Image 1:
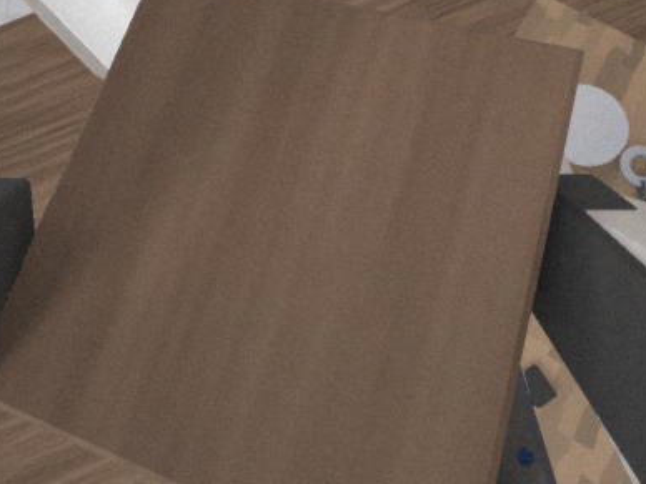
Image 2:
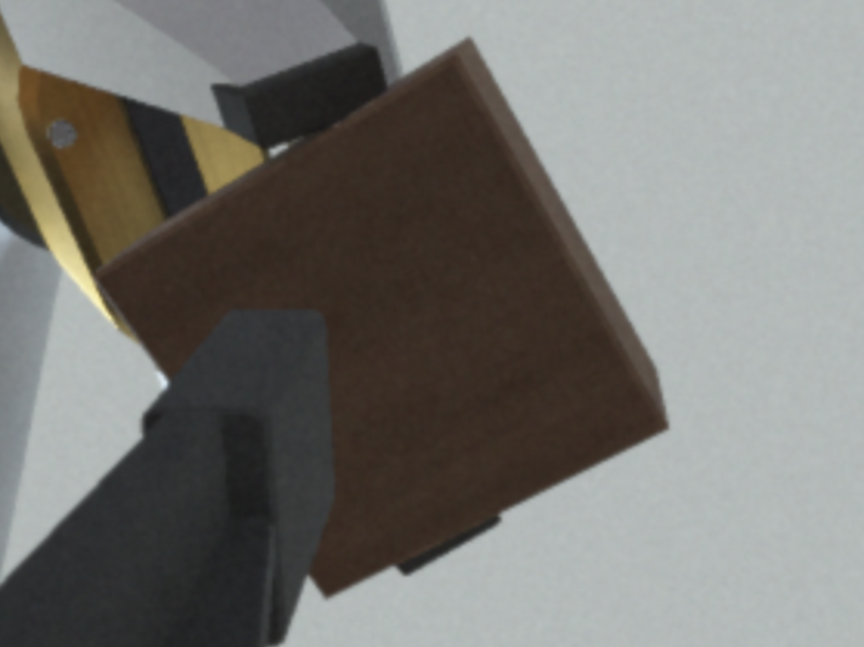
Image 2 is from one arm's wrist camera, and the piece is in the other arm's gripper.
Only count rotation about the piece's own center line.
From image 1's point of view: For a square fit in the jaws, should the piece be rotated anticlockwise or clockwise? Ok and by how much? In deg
19° anticlockwise

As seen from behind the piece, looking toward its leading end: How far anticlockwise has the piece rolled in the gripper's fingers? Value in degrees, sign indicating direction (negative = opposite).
-19

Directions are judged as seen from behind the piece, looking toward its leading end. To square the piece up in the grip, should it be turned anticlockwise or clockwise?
anticlockwise

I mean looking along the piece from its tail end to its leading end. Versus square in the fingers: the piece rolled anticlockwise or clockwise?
clockwise
